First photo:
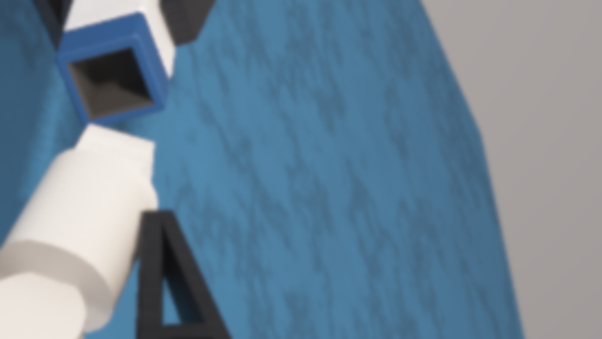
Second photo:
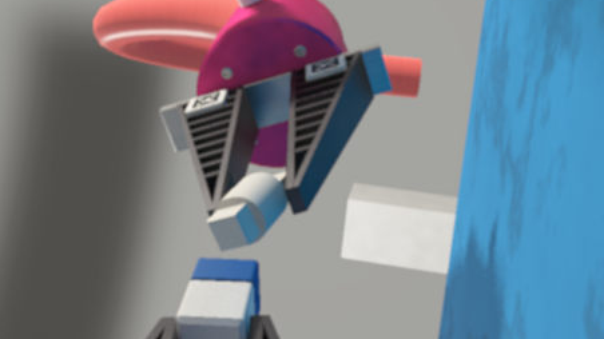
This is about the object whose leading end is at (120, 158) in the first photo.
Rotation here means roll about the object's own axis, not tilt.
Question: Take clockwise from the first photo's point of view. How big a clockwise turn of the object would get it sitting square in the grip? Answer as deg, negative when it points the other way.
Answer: -6.0

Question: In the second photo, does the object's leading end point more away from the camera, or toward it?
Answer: toward

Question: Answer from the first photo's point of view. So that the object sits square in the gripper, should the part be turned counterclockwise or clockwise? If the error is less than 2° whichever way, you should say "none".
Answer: counterclockwise
